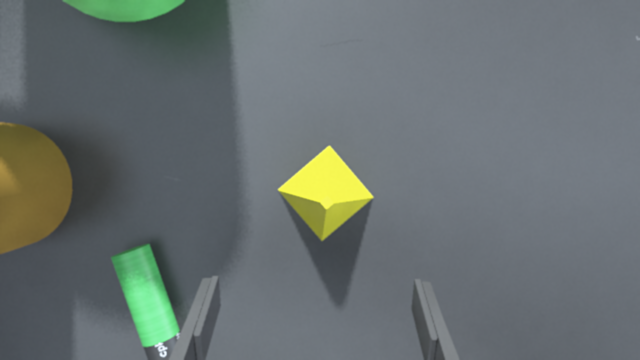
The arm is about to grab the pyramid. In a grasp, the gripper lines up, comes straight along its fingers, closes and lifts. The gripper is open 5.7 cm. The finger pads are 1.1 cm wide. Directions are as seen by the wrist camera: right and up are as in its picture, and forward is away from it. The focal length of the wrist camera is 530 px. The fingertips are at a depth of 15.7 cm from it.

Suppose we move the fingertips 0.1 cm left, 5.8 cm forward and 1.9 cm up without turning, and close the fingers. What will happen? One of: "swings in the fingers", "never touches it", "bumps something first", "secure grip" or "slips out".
slips out

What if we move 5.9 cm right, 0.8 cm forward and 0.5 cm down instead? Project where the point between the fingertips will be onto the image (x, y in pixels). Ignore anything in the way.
[505, 303]

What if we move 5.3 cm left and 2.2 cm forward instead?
[160, 278]

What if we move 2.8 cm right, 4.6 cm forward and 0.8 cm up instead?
[391, 246]

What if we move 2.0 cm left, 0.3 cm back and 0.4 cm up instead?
[246, 279]

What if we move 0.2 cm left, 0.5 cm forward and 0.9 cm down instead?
[311, 317]

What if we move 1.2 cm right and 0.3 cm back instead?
[356, 294]

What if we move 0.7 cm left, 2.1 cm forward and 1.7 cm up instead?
[296, 228]
